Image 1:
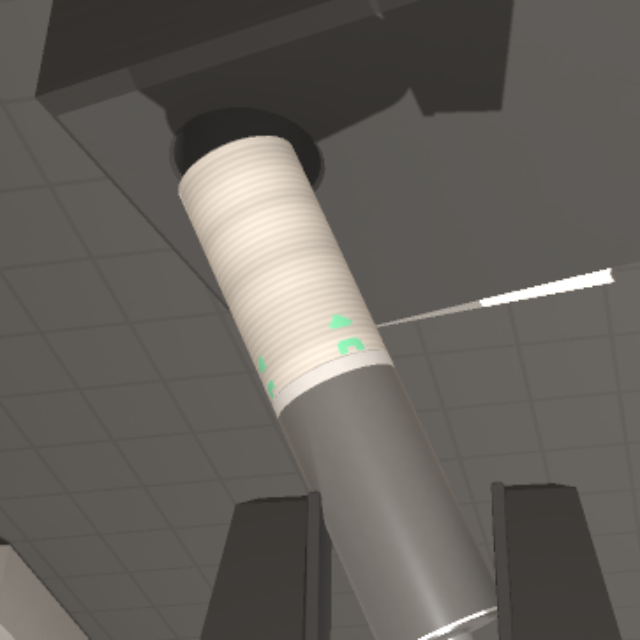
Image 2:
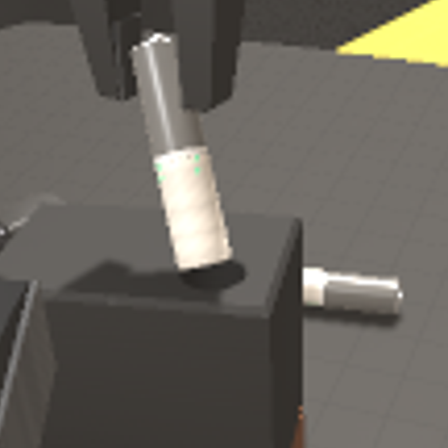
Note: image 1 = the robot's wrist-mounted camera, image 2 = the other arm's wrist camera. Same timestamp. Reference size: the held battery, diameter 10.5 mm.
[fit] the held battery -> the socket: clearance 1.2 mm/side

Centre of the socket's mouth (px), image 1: (247, 163)
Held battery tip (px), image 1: (235, 168)
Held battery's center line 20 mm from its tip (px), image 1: (327, 373)
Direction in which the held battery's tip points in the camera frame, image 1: [-0.42, -0.89, 0.19]
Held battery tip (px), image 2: (205, 264)
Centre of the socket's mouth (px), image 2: (213, 272)
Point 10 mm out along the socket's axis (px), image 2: (210, 227)
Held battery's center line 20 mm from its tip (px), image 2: (182, 163)
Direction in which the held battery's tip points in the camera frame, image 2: [0.22, 0.97, 0.04]
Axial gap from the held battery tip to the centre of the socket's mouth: 3.4 mm
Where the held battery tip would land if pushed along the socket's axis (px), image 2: (206, 280)
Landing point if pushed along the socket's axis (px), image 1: (237, 138)
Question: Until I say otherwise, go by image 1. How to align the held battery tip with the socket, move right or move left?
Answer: Right
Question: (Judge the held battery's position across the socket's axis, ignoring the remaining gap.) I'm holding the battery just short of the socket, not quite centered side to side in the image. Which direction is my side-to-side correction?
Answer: Rightward.
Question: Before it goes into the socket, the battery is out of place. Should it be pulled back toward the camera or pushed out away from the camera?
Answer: Pushed out
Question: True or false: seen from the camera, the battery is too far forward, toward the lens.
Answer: True
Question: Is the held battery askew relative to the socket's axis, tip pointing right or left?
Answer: Left
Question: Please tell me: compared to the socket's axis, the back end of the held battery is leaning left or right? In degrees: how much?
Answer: 27° right
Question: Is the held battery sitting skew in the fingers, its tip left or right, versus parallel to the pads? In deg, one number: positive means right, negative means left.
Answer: -22
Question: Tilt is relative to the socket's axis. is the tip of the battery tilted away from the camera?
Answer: no
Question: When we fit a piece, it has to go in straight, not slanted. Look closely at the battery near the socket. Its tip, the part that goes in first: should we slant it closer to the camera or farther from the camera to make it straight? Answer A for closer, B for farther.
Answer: B
